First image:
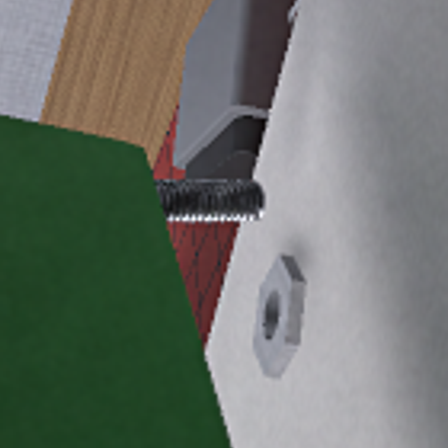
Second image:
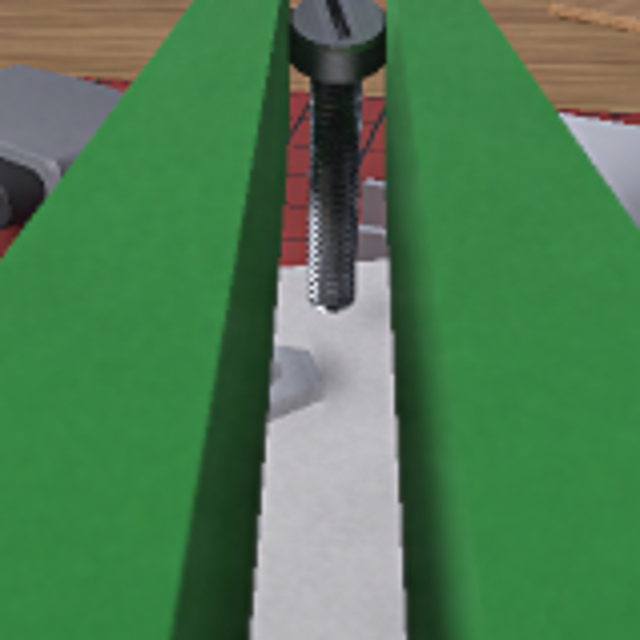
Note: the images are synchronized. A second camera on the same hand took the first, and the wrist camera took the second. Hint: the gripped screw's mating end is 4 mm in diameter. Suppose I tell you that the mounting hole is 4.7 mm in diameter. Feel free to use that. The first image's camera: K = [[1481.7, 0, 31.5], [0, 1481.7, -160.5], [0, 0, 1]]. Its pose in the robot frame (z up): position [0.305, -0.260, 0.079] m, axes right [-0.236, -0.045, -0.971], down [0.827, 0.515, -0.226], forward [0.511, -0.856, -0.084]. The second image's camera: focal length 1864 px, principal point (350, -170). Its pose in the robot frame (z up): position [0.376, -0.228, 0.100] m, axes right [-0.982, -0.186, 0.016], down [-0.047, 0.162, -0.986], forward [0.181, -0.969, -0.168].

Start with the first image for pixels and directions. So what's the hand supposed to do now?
Swing the gripped screw's tail end 10° toward the top of the picture and 17° to the far side, pivoting on its tip. Move the gripped screw 9.9 mm toward the bottom of the picture and 4.5 mm to the near side. Then slide it straight in.

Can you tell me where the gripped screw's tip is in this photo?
(256, 200)

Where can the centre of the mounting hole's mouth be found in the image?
(271, 314)

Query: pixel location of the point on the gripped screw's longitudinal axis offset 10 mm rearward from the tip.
(165, 200)

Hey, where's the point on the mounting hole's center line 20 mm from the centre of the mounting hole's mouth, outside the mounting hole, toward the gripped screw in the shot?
(62, 270)

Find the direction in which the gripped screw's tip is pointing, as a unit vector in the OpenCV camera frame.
[0.91, 0.10, 0.40]

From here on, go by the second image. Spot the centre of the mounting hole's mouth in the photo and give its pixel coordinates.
(253, 371)

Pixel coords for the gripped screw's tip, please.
(331, 297)

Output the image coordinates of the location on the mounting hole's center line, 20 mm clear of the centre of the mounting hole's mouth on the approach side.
(255, 115)

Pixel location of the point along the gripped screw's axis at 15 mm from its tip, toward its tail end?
(335, 149)

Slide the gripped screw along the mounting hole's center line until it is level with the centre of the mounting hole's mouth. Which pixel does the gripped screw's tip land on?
(331, 319)

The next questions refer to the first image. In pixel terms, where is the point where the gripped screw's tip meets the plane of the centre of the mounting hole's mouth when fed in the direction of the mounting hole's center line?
(274, 204)

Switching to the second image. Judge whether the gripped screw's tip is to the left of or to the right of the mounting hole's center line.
right

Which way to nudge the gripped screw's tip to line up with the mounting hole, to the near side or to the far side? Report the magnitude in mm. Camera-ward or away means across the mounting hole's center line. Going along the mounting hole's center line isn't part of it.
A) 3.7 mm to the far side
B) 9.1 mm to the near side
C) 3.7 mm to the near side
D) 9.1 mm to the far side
B
